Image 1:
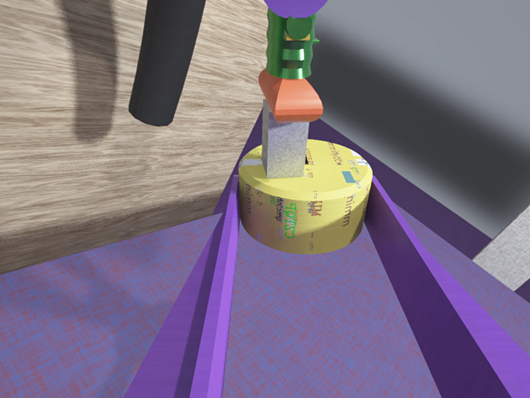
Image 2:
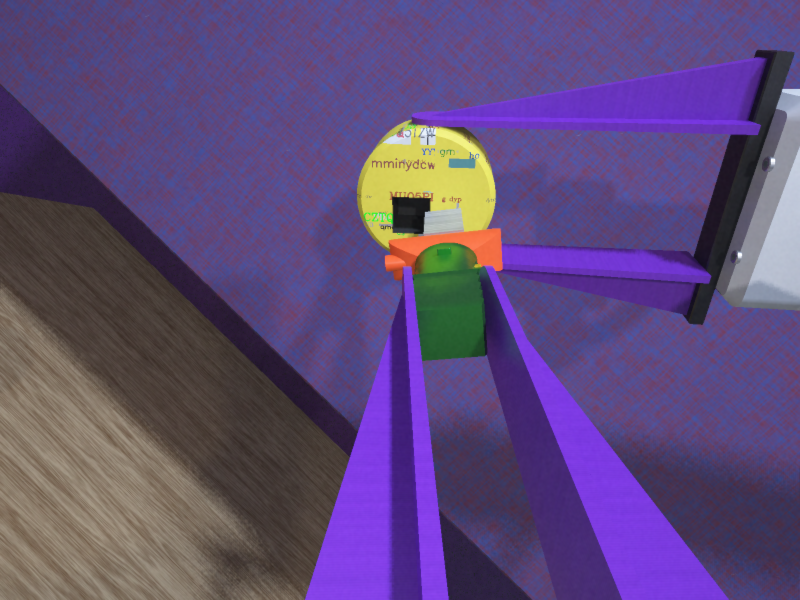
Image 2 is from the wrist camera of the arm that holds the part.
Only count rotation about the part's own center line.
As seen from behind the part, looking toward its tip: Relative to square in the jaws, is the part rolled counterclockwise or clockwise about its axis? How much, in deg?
Counterclockwise, 7.9°
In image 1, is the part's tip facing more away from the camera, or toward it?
Away
